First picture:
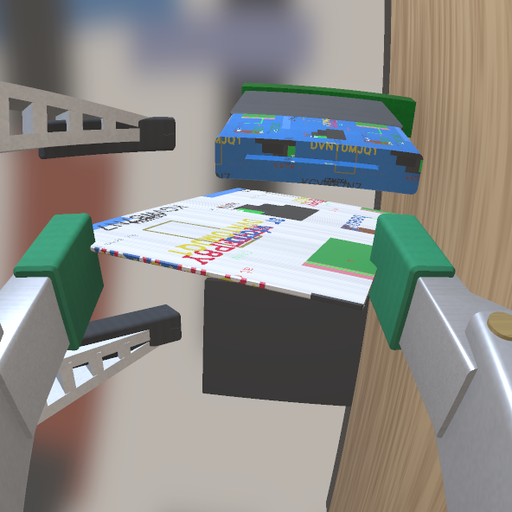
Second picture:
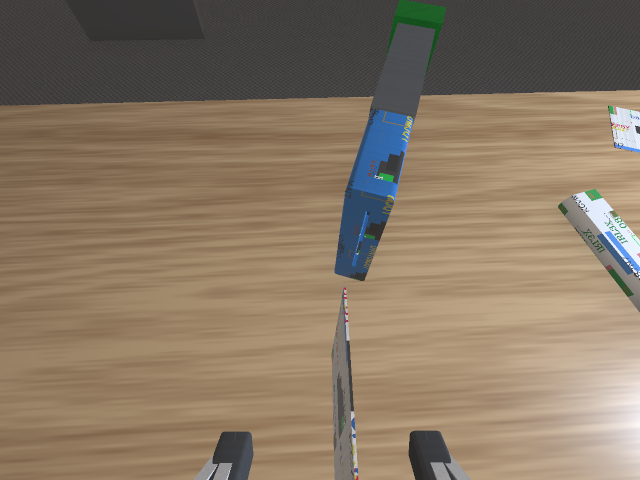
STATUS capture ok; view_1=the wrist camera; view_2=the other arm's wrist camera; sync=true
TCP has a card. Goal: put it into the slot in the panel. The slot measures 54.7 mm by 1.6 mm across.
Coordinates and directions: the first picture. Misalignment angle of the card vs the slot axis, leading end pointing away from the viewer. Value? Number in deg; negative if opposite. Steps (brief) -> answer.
Leading end at (314, 200)
50 mm back along its center line: (261, 225)
If it were straight, that would be at (317, 290)
The difference has a component of 58.5 px toward the viewer
At about 3.85 px/mm, that's 58.5 / 3.85 = 15.2 mm
Its tail end leans asin(15.2 / 50) = 18° that way, so its leading end points away from the viewer
Answer: 18
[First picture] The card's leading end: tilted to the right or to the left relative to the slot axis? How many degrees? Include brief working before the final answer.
Leading end at (314, 200)
50 mm back along its center line: (261, 225)
If it were straight, that would be at (317, 290)
The difference has a component of 52.8 px to the left
At about 4.5 px/mm, that's 52.8 / 4.5 = 11.7 mm
Its tail end leans asin(11.7 / 50) = 14° that way, so its leading end points to the right
Answer: 14 deg right
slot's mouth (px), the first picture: (312, 160)
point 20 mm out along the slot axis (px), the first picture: (313, 178)
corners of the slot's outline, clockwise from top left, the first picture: (246, 154), (376, 165), (376, 169), (246, 158)
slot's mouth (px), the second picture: (360, 243)
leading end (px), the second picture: (337, 324)
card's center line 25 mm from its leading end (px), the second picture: (340, 387)
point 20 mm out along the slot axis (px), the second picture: (349, 281)
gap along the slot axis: 39.8 mm
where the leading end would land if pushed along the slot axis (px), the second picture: (359, 243)
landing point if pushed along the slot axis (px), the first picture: (312, 161)
